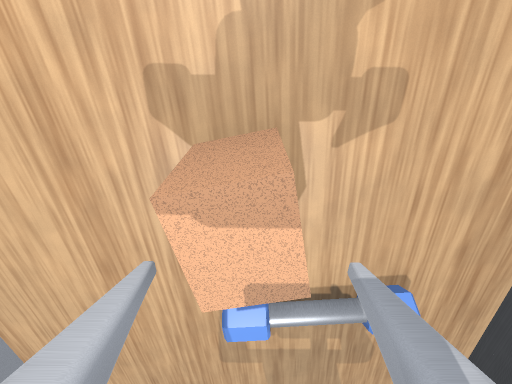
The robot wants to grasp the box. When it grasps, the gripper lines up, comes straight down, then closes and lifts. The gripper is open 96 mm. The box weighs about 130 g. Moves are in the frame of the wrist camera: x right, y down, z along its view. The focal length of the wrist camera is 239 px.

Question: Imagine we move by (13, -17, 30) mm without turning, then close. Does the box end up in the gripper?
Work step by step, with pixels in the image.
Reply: Open fingertips: (197, 224) and (351, 225)
Their height above the table: 66 mm
Way in: a finger hits the box at (184, 245).
Answer: No.
